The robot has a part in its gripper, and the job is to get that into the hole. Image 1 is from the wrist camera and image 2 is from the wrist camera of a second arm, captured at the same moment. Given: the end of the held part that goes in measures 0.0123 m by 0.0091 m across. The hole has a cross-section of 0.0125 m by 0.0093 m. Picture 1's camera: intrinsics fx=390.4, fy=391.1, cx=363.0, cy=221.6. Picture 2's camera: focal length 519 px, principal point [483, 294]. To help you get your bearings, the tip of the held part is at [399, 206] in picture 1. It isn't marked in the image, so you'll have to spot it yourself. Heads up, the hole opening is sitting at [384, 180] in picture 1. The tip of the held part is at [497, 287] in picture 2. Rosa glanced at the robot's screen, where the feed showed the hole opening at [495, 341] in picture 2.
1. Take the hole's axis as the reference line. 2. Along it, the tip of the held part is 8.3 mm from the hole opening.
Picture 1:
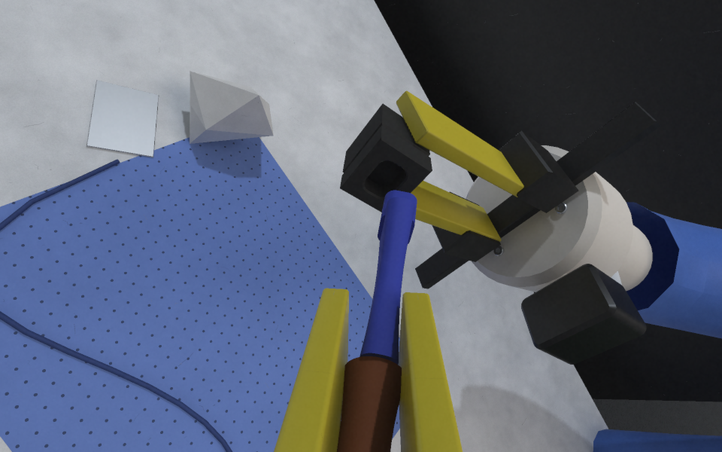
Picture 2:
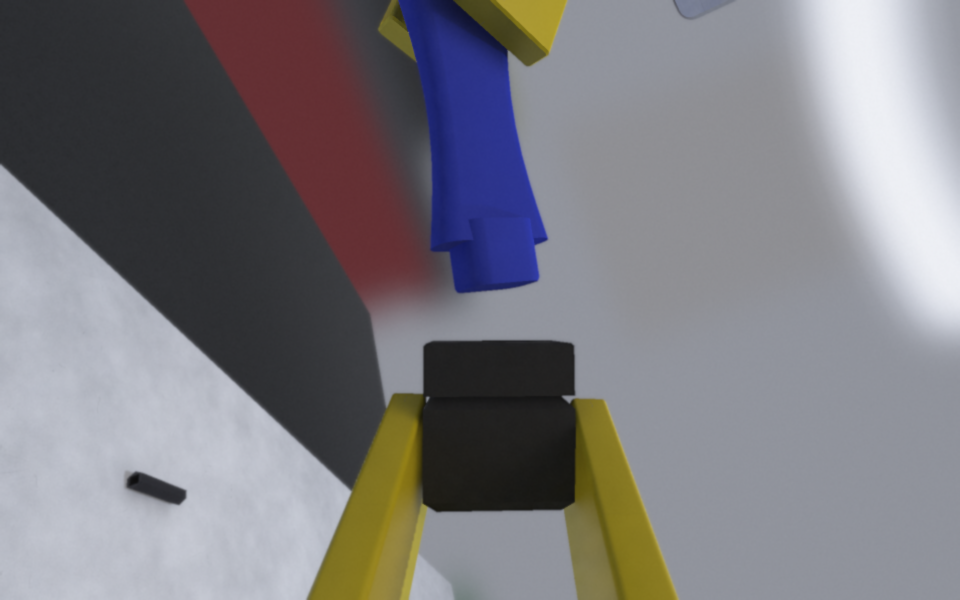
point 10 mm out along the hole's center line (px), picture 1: [384, 201]
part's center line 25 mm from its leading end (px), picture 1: [388, 277]
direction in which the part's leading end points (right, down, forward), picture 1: [0.16, -0.72, 0.67]
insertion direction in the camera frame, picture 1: [0.06, -0.66, 0.75]
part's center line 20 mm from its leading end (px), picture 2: [478, 159]
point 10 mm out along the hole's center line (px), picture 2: [495, 279]
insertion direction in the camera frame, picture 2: [0.00, 1.00, -0.06]
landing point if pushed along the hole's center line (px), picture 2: [497, 342]
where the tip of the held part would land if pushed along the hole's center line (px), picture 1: [398, 188]

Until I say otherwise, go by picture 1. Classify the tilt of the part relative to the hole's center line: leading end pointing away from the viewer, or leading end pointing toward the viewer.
toward

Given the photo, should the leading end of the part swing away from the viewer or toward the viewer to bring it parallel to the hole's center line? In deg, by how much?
away, 5 degrees

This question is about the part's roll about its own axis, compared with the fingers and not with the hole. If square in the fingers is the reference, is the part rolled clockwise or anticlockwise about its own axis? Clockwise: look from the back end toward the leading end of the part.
clockwise

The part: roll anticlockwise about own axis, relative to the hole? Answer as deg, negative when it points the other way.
28

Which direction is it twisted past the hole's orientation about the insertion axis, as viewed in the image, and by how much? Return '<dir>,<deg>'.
counterclockwise,28

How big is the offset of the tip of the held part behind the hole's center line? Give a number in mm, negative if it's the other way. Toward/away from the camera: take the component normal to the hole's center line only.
3.0

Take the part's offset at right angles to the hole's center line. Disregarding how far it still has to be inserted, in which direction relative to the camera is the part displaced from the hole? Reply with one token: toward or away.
away
